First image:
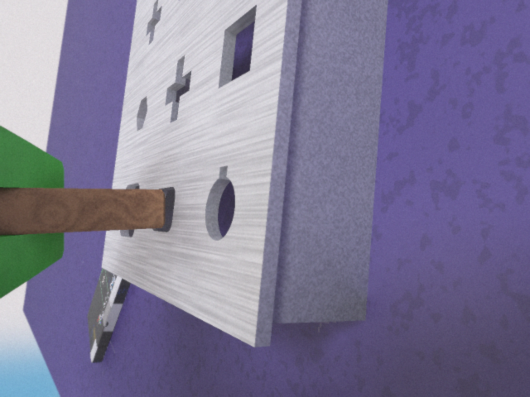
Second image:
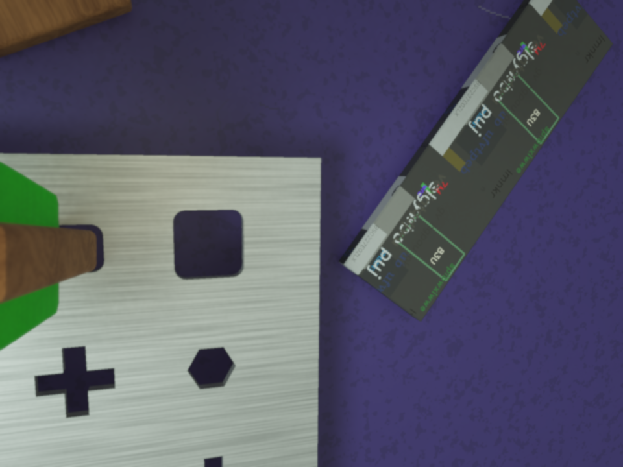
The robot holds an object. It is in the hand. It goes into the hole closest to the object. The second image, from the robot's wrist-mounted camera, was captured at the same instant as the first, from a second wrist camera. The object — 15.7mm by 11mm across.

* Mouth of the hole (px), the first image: (162, 209)
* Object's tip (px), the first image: (155, 208)
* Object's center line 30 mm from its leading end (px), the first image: (40, 210)
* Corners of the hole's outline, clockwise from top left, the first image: (155, 189), (176, 186), (170, 232), (150, 230)
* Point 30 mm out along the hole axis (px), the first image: (51, 195)
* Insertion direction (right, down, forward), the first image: [0.83, 0.13, 0.54]
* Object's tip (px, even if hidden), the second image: (64, 251)
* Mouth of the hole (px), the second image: (67, 249)
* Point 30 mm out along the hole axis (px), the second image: (44, 271)
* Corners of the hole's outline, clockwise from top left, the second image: (28, 225), (102, 223), (104, 271), (32, 275)
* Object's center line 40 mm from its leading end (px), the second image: (16, 256)
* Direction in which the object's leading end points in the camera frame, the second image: [-0.24, 0.00, 0.97]
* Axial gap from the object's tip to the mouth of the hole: 2.4 mm
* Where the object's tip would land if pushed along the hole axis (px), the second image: (66, 249)
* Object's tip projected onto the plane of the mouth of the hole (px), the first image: (163, 209)
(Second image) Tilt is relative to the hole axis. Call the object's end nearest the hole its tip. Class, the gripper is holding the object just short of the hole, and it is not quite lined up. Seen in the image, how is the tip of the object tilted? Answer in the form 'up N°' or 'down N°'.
down 7.8°
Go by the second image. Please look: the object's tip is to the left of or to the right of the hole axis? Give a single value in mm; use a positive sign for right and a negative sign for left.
-0.4
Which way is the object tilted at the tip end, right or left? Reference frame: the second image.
Right
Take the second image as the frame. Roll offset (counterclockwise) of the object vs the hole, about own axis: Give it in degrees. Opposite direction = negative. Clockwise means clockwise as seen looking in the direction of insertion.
-1.7
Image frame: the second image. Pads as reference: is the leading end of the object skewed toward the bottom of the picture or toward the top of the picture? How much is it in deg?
0.0°
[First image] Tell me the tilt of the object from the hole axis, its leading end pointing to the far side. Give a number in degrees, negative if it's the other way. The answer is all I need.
3.1
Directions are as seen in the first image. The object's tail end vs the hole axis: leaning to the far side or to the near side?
Near side
